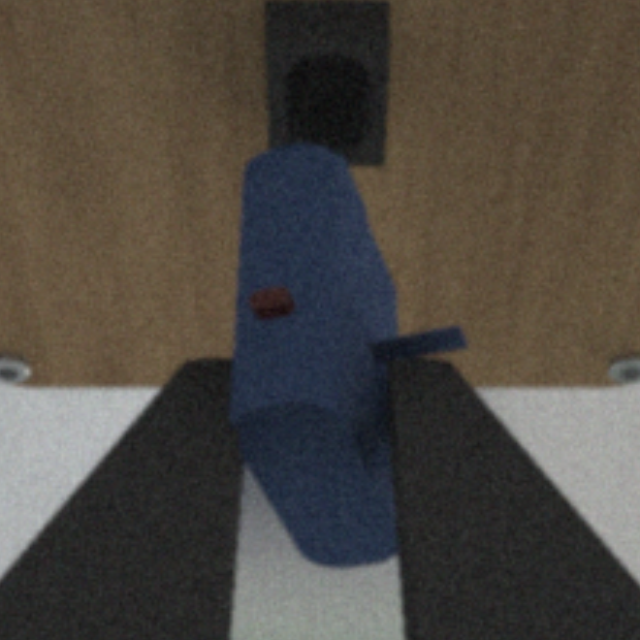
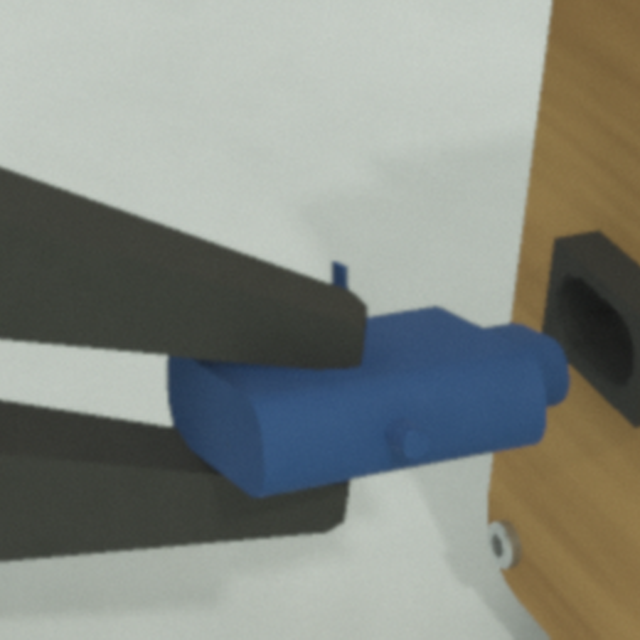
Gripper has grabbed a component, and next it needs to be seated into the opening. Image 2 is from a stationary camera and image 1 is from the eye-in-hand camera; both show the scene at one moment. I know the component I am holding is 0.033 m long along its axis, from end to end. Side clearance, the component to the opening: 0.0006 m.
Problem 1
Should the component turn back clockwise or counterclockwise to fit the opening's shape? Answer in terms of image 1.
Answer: clockwise
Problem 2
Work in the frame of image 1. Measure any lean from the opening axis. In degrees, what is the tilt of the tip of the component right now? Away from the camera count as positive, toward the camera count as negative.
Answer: +3°
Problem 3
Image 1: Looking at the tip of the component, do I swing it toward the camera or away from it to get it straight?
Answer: Toward
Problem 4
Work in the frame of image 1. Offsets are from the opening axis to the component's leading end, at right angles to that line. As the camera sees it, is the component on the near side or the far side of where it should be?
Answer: the far side
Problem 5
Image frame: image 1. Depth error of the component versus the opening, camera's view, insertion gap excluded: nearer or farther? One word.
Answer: farther
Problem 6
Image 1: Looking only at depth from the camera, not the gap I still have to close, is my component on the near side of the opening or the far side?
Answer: It's on the far side.
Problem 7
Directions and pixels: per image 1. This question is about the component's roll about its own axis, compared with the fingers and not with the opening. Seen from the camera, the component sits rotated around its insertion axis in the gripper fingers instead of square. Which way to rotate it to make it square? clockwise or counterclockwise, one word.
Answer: clockwise
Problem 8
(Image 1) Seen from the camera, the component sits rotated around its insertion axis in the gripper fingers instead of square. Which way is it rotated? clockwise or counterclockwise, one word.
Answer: counterclockwise
